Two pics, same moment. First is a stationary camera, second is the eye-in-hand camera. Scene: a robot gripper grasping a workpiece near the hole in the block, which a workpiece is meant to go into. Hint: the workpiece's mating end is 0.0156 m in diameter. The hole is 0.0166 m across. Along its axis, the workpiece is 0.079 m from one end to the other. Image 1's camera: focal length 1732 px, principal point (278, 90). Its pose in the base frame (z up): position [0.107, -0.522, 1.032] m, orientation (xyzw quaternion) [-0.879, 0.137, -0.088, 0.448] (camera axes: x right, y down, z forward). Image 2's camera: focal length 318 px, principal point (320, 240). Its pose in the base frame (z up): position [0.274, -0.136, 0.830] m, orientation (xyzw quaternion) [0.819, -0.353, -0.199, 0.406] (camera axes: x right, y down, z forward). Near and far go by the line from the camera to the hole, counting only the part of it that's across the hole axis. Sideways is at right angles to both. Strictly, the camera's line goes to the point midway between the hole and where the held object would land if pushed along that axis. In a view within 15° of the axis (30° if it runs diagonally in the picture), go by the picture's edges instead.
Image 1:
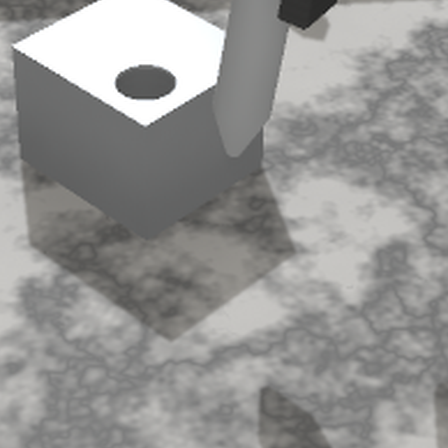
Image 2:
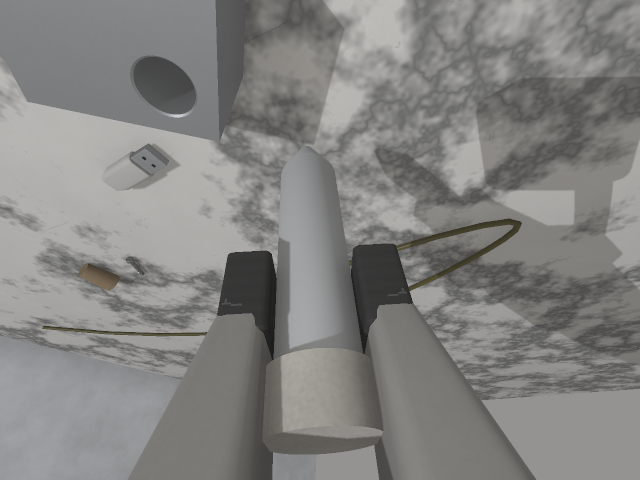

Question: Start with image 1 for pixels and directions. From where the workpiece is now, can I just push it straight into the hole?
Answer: No. Tilt the workpiece's tail end 8 degrees to the left and 3 degrees nearer to the camera, pivoting on its tip. Move the workpiece 24 mm to the left and 36 mm further from the camera. Then slide it straight in.
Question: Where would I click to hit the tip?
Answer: (233, 152)
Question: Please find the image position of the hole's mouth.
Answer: (145, 82)
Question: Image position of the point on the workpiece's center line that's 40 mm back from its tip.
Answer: (258, 25)
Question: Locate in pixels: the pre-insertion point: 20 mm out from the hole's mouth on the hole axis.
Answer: (144, 23)
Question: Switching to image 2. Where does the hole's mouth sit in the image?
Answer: (164, 88)
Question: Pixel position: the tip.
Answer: (306, 151)
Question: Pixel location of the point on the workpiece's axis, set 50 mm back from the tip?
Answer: (314, 280)
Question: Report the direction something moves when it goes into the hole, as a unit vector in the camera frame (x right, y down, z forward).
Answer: [0.04, -0.81, 0.59]
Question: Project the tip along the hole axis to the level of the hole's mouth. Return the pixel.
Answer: (307, 146)
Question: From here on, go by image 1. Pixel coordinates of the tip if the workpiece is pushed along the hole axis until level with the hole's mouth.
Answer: (232, 160)
